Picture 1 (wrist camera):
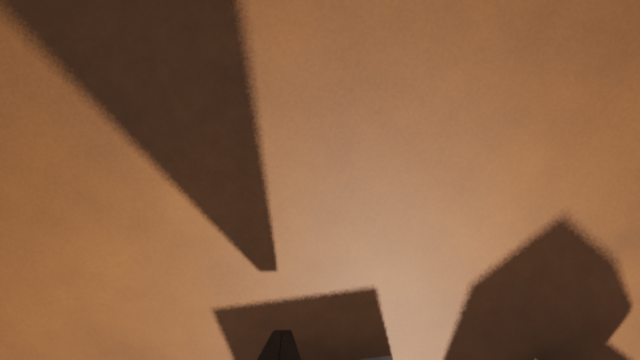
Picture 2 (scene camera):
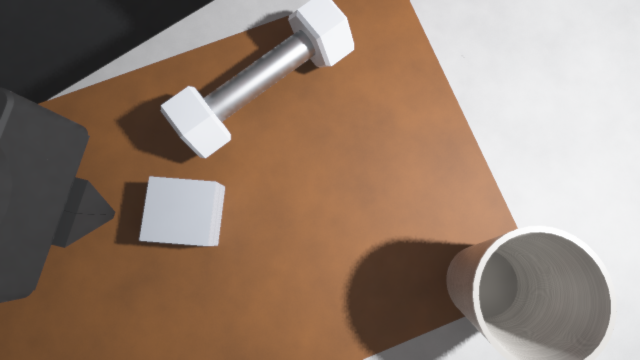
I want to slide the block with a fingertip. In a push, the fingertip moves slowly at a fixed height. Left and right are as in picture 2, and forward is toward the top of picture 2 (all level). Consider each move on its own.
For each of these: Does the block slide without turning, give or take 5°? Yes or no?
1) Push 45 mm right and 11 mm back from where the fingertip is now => No
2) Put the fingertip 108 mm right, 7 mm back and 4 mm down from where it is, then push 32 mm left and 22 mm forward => No
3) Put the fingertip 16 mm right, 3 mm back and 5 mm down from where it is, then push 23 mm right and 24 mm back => No
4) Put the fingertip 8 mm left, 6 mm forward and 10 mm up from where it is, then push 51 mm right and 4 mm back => Yes
